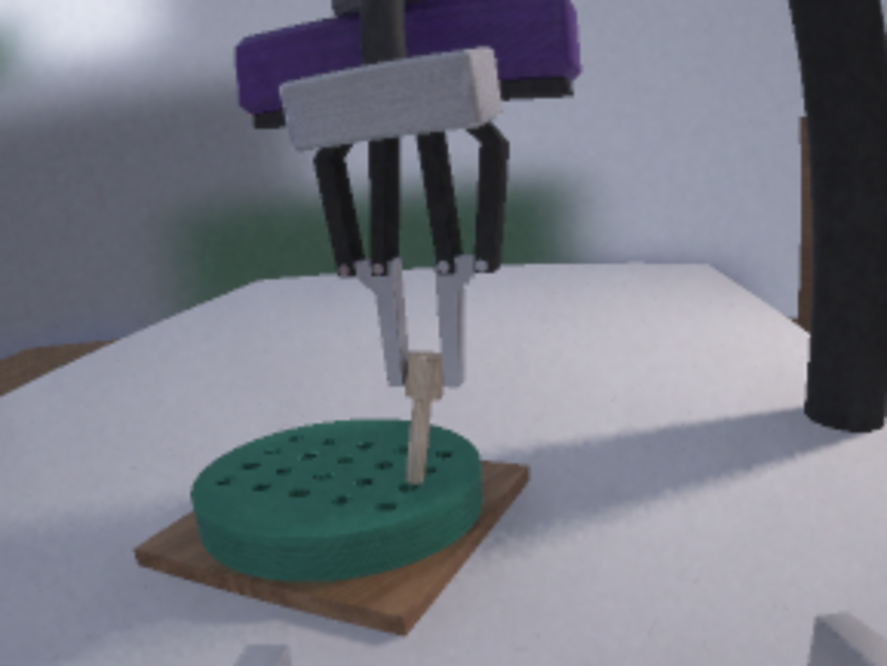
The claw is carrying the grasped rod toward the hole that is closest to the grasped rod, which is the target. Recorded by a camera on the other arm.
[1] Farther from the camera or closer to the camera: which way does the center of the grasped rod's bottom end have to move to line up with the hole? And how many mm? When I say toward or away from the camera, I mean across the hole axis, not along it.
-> Hard to tell from this view: probably between 7 mm closer and 7 mm farther. A closer look or another angle would help.
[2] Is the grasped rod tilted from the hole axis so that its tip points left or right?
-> left
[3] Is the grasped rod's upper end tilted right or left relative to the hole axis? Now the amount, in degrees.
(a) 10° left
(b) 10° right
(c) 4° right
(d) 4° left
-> b
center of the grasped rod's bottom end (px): (414, 481)
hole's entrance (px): (407, 487)
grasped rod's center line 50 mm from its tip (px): (425, 370)
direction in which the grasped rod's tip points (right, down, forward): [-0.10, 0.94, 0.33]
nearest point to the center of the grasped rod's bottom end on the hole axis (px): (407, 483)
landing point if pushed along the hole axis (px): (414, 485)
